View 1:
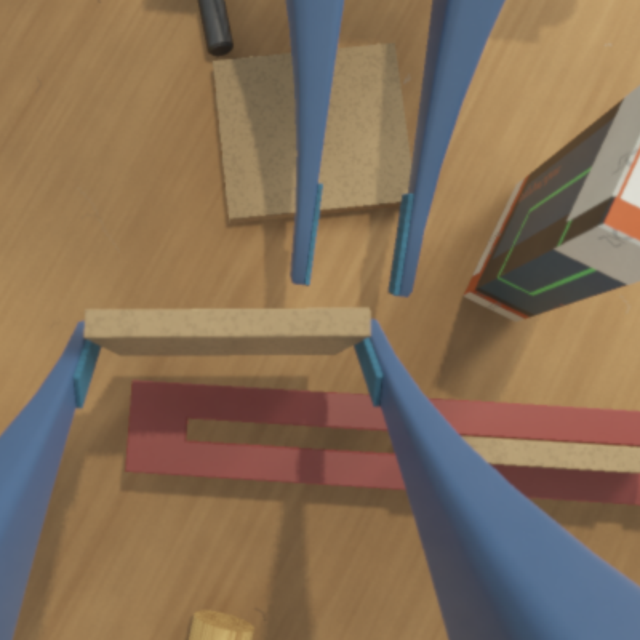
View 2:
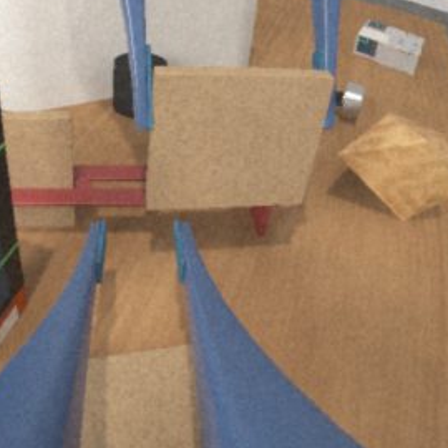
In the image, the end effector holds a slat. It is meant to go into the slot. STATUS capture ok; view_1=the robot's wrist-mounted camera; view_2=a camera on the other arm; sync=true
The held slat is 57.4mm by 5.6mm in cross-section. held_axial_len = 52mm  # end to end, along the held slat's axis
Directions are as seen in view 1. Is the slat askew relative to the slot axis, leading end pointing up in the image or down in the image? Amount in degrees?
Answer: 0°

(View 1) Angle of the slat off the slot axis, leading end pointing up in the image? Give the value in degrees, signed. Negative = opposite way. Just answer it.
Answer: 0
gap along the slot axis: 9 mm
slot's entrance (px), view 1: [292, 436]
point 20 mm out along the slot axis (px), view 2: [168, 140]

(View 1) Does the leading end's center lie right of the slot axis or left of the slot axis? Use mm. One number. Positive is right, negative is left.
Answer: -18

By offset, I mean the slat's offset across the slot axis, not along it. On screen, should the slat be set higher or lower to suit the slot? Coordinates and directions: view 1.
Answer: lower

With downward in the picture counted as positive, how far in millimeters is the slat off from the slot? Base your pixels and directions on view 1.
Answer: -24 mm
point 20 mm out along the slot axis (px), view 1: [298, 438]
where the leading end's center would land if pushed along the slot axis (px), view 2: [222, 221]
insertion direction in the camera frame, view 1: [0.03, 0.14, 0.99]
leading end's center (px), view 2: [225, 202]
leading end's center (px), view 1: [227, 345]
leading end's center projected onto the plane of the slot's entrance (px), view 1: [227, 348]
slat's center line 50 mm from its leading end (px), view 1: [226, 323]
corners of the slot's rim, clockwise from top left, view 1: [187, 418], [398, 431], [398, 454], [186, 440]
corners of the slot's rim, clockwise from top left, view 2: [92, 178], [234, 179], [237, 188], [91, 187]
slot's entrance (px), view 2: [164, 183]

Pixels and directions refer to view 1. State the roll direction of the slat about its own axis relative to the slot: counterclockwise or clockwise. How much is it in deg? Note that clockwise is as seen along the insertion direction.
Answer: counterclockwise, 4°

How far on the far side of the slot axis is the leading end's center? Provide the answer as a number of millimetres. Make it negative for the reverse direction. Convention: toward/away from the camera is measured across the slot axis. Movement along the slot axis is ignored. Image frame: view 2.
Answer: -18
